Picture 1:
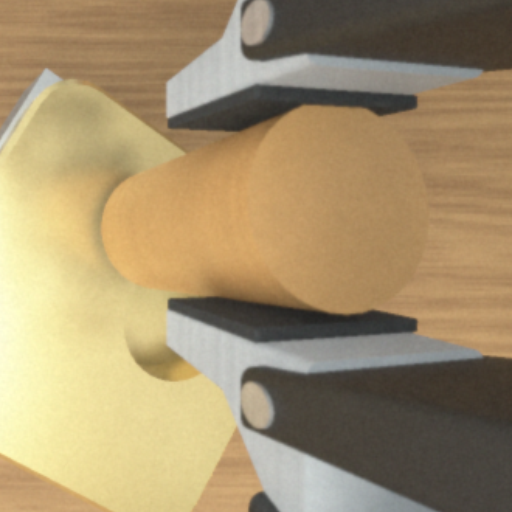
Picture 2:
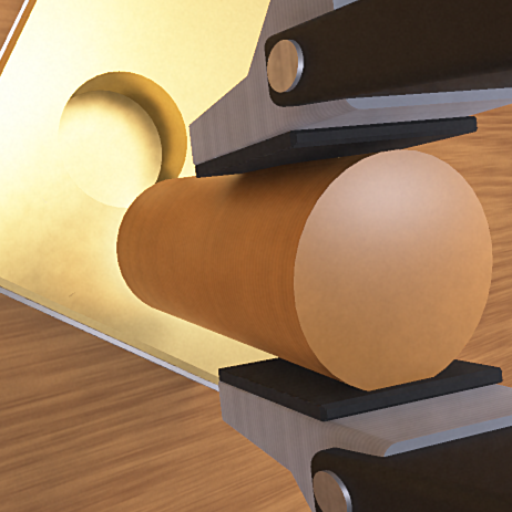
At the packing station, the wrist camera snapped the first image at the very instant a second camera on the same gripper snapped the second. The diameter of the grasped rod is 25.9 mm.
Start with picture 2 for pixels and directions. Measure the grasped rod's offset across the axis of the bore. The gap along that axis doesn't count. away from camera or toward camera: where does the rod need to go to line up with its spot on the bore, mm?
toward camera, 2.9 mm
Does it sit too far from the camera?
Yes.
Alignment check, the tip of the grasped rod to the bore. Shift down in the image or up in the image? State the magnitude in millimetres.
Up, 22.7 mm
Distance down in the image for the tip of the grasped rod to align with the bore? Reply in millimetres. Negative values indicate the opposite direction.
-22.7
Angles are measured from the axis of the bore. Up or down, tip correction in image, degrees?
Down 5°
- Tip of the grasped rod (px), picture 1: (157, 229)
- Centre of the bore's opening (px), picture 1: (177, 323)
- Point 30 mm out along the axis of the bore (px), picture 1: (265, 361)
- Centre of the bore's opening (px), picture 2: (124, 139)
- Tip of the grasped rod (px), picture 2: (179, 246)
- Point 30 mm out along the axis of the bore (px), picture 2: (198, 94)
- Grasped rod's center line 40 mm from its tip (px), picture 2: (331, 264)
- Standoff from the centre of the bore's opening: 4.0 mm
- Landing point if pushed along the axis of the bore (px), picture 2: (171, 246)
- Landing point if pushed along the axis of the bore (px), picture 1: (149, 228)
